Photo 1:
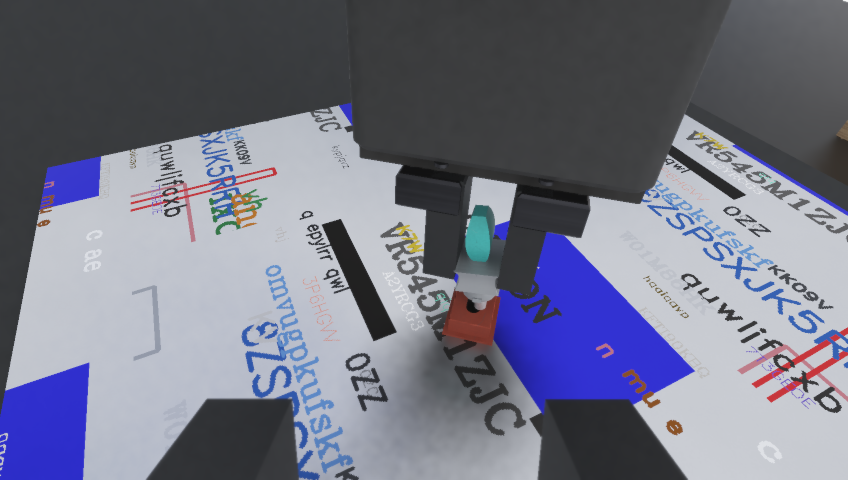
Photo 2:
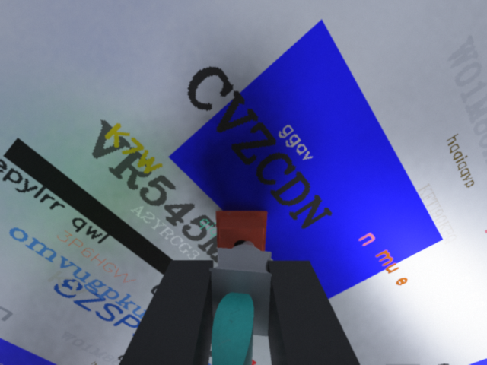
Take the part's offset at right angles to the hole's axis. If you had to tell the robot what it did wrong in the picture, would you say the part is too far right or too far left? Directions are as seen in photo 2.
I'd say it's too far right.

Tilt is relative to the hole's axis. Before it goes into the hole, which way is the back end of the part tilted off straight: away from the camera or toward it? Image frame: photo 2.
The back end is tilted 7° toward the camera.

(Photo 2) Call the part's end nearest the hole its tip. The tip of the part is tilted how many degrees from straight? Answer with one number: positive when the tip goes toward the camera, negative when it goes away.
-7°

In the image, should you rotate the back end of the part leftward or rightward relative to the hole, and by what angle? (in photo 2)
Rightward, 7°
